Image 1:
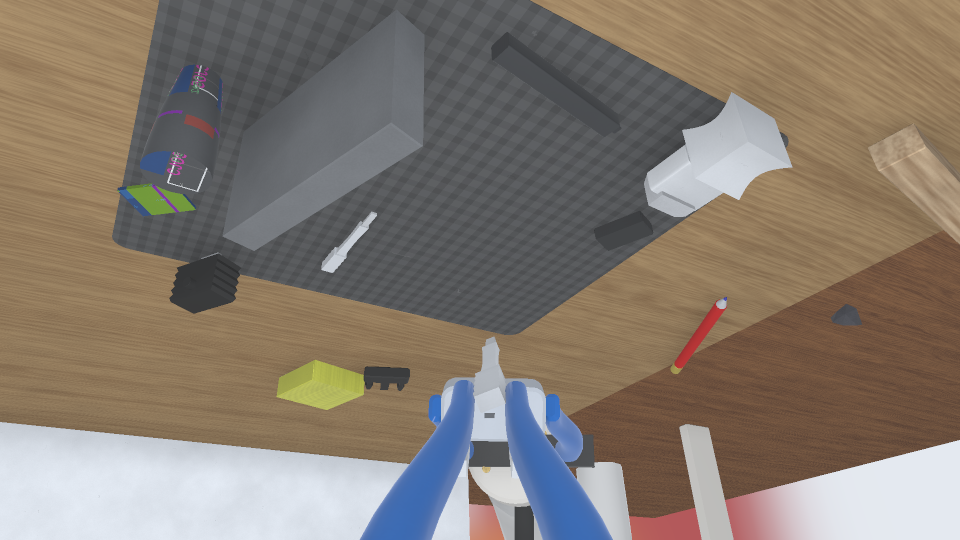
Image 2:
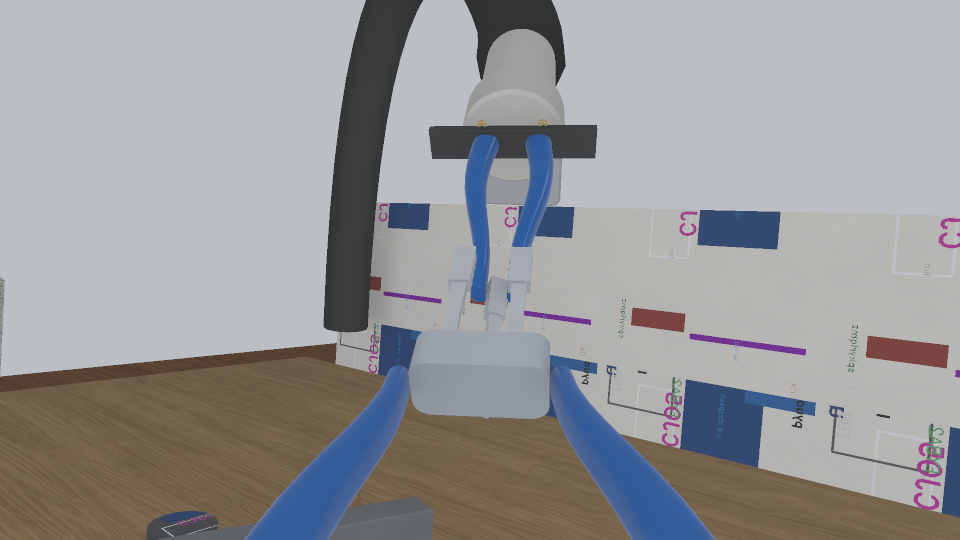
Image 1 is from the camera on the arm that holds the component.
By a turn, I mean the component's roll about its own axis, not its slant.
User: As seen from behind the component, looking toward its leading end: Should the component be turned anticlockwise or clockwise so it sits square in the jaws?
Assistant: clockwise

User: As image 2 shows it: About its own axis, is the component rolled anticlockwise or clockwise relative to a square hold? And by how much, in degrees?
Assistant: clockwise, 23°

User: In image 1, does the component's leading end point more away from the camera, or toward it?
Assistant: away
